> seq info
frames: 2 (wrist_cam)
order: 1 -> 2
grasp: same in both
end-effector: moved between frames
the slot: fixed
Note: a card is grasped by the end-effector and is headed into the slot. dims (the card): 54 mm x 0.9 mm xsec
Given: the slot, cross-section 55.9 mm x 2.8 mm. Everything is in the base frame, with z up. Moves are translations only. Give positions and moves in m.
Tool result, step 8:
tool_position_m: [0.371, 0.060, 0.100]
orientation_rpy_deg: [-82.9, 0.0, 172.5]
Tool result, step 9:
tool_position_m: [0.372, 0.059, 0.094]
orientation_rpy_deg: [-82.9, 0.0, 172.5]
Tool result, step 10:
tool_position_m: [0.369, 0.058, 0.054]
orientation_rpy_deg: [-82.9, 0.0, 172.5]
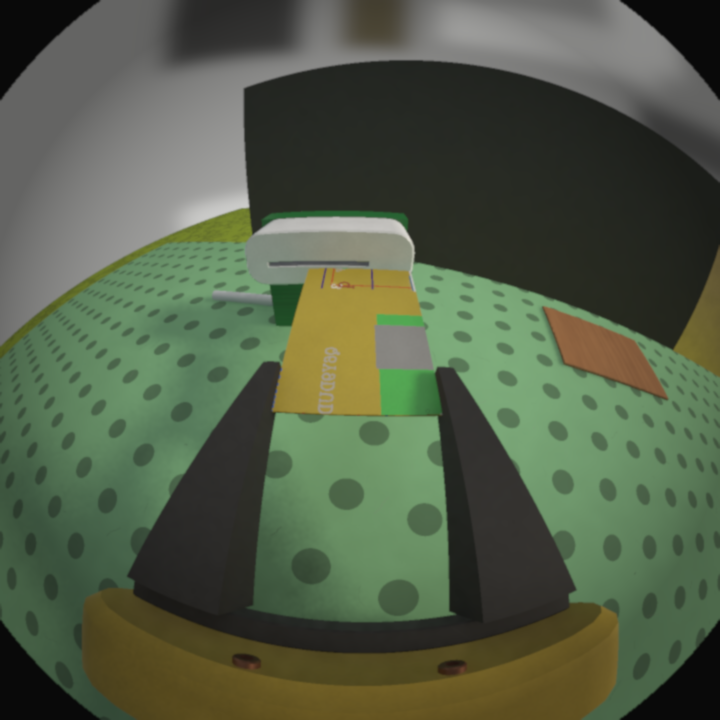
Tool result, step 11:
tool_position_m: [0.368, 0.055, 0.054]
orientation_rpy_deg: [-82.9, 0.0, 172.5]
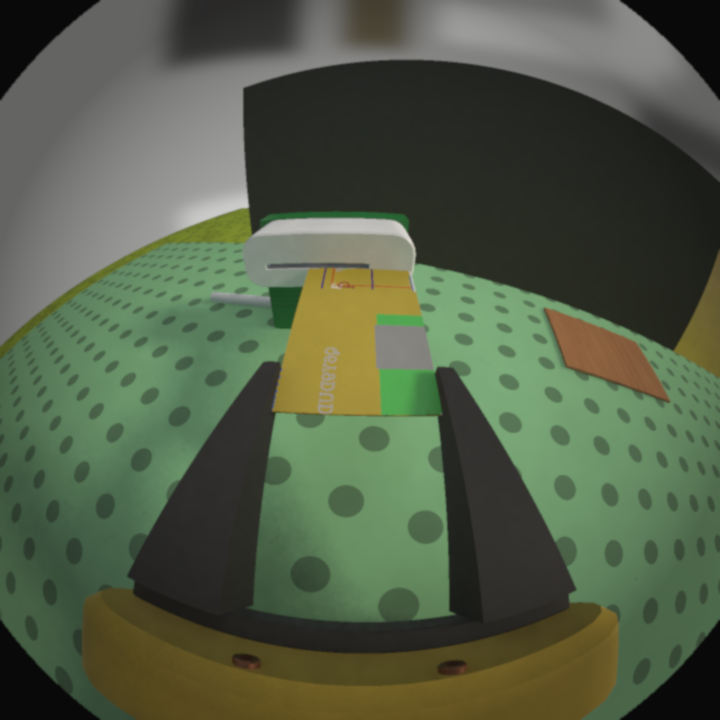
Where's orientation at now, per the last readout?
[-82.9, 0.0, 172.5]
